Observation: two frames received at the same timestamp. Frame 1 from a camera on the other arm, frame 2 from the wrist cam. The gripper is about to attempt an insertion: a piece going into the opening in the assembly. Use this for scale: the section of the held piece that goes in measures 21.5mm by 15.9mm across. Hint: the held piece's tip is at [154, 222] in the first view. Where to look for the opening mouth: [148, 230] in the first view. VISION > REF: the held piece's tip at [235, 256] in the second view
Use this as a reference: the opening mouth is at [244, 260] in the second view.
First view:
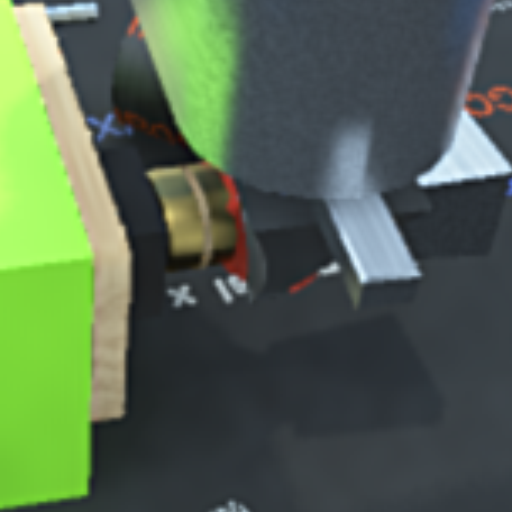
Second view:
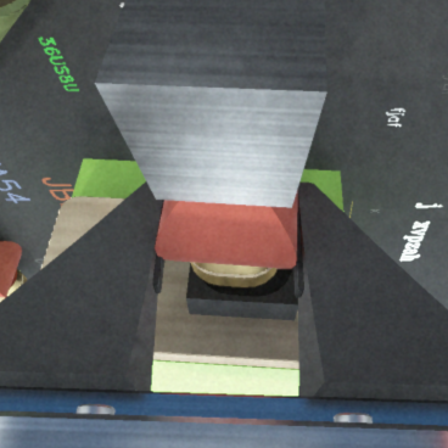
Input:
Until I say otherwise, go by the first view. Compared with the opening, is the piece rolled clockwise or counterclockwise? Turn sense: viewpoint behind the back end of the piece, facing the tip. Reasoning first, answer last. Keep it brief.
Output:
Across its tip, its midline runs from [153, 254] to [156, 189]
Matched to the opening, that would run from [152, 253] to [157, 190]
So it's rolled about 2° clockwise
So: Clockwise

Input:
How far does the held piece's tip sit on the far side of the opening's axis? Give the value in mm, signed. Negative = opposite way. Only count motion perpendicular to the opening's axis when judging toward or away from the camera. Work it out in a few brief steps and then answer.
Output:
The first view: tip at [154, 222], opening at [148, 230]
The second view: tip at [235, 256], opening at [244, 260]
Let g be the gap along the axis, d the offset away from the first view's camera, and s the offset downward in the first view
s ≈ -1.3 mm
In the first view it looks 1.3 mm out along the axis: 0.98 g - 0.21 d = 1.3
In the second view it looks -2.3 mm across the axis (right is positive): -0.77 d + 0.64 s = -2.3
Solving: g = 1.7 mm, d = 1.9 mm
So: 1.9

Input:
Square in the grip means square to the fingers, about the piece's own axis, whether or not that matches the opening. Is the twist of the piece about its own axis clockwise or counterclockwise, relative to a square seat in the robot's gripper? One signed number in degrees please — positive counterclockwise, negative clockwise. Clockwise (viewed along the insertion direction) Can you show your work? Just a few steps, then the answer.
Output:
Across its tip, its midline runs from [153, 254] to [156, 189]
Square in the fingers, that would run from [152, 253] to [157, 191]
So it's rolled about 4° clockwise
So: -4

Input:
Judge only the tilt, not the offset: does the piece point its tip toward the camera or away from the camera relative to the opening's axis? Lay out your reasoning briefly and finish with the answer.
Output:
Tip at [154, 222]
50 mm back along its center line: [398, 185]
If it were straight, that would be at [402, 191]
The difference has a component of 3.2 px away from the camera
At about 2.04 px/mm, that's 3.2 / 2.04 = 1.6 mm
Its back end leans asin(1.6 / 50) = 2° that way, so its tip points toward the camera
So: Toward

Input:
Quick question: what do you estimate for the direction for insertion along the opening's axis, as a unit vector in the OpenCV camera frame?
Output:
[-0.98, 0.15, -0.12]

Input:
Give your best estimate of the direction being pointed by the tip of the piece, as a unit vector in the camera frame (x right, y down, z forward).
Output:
[-0.97, 0.18, -0.15]

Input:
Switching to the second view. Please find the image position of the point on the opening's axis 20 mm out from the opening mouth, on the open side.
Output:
[246, 219]

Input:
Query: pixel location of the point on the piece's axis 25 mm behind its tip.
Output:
[230, 200]

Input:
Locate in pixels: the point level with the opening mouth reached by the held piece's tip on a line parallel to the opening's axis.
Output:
[235, 259]

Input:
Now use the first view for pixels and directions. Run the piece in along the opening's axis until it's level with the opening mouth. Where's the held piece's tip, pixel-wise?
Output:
[145, 224]

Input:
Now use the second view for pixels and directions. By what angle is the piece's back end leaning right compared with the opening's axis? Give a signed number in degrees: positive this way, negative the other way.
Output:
-2

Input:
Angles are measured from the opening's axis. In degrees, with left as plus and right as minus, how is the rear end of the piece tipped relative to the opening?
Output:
+2°

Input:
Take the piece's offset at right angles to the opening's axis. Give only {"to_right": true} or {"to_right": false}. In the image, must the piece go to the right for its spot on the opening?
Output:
{"to_right": true}

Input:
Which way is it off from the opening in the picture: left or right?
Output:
Left
